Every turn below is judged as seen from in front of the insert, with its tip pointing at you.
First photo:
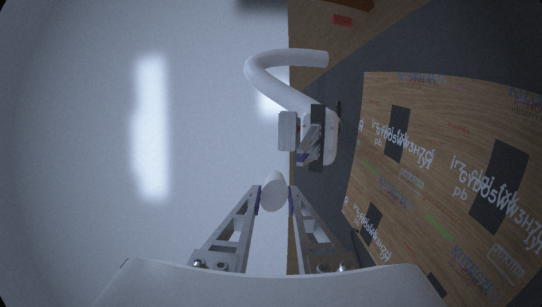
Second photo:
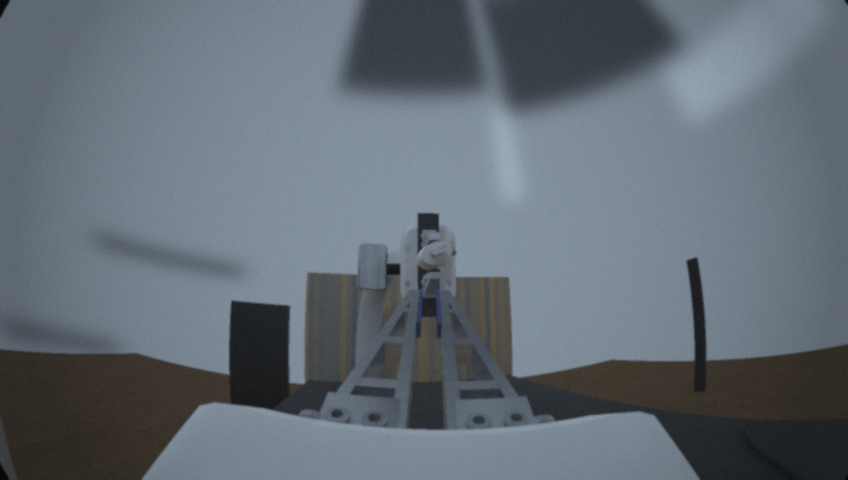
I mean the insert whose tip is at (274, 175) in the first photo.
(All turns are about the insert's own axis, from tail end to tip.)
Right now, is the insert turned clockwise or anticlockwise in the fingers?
Anticlockwise
